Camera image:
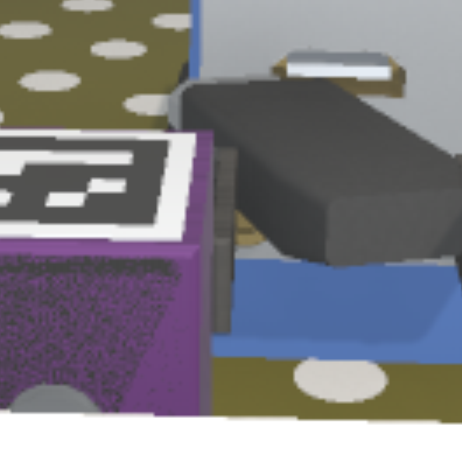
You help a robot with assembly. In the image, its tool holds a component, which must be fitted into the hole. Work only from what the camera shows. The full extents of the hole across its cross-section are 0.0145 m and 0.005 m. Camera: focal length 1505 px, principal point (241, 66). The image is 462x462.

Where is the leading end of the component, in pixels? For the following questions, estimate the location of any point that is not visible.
(230, 96)

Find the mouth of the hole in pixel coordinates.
(338, 73)

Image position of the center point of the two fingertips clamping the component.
(344, 193)

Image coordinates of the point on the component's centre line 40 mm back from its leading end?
(369, 205)

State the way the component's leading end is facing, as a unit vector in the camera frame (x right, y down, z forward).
[-0.29, -0.20, 0.93]

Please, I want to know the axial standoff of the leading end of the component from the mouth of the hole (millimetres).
2 mm

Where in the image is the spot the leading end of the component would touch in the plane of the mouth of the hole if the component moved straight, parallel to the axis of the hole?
(231, 89)

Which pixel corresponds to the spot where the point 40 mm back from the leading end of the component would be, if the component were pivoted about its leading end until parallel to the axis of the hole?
(216, 261)

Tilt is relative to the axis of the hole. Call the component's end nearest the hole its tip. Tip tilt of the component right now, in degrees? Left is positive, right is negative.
+18.4°

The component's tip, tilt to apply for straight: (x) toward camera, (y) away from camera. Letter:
x

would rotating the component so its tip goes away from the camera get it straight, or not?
no

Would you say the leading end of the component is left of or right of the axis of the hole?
Left

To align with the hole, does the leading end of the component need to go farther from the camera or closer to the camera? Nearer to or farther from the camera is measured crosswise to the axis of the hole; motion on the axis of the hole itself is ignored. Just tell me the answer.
Closer

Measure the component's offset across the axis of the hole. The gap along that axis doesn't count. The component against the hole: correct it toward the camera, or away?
toward the camera
